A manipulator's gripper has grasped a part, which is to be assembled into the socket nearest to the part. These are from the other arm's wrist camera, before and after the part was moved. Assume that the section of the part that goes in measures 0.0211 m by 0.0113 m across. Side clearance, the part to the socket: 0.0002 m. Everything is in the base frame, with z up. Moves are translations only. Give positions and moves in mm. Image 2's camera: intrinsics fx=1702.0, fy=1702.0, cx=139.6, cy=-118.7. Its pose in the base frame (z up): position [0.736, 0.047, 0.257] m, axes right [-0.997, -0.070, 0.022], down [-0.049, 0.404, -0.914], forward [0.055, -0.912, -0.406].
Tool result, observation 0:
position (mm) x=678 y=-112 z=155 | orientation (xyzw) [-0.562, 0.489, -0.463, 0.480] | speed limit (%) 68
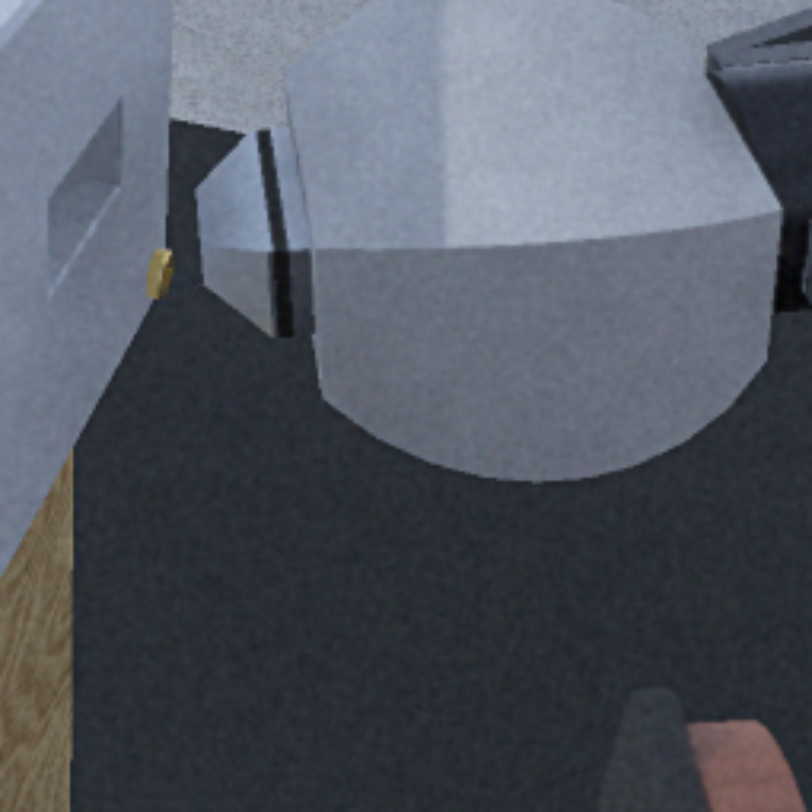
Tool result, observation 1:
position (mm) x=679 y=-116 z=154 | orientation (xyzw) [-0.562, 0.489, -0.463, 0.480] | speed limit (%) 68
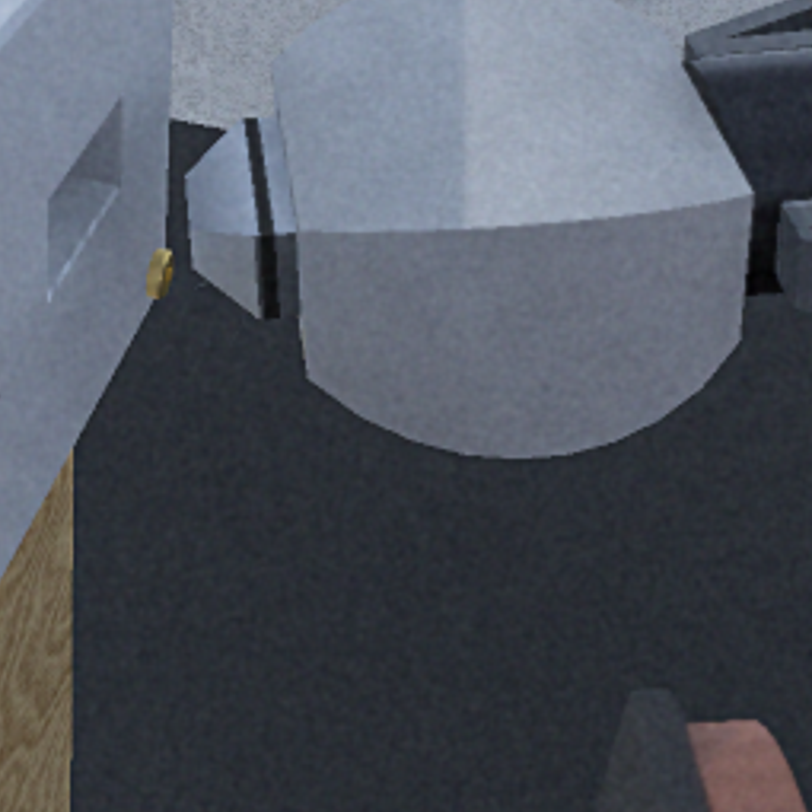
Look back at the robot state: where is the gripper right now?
x=679 y=-116 z=154
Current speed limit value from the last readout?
68%
